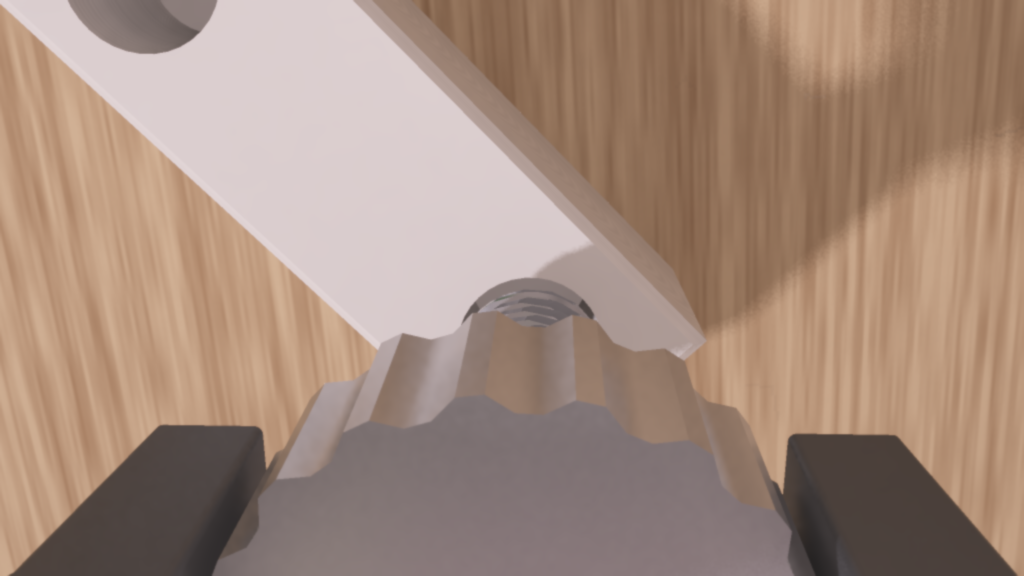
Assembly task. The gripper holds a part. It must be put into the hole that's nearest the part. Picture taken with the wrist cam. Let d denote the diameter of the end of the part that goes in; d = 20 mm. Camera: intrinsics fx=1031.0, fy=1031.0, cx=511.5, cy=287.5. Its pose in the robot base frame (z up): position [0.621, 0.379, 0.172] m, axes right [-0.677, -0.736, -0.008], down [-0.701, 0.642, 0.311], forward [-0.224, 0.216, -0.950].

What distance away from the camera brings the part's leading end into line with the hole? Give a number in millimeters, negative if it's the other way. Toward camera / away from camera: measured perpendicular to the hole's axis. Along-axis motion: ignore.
1
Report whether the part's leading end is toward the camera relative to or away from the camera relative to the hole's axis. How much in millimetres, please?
toward, 1 mm
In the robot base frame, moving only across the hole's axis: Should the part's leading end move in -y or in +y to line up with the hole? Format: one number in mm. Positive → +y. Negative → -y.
1
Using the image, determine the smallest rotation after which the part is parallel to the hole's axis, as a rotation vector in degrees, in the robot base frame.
[2, -1, 0]
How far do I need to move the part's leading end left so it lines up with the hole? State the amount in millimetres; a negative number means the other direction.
0
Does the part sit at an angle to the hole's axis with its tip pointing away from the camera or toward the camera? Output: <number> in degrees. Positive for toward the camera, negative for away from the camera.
1
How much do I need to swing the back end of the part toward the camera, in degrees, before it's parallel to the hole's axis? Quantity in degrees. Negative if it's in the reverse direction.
1
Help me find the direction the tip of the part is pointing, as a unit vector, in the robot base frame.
[-0.01, -0.03, -1.00]
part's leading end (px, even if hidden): (531, 356)
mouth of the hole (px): (529, 346)
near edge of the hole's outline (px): (528, 277)
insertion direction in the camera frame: [0.01, -0.31, 0.95]
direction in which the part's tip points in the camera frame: [0.04, -0.32, 0.95]
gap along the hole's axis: 7 mm
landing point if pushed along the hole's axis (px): (530, 338)
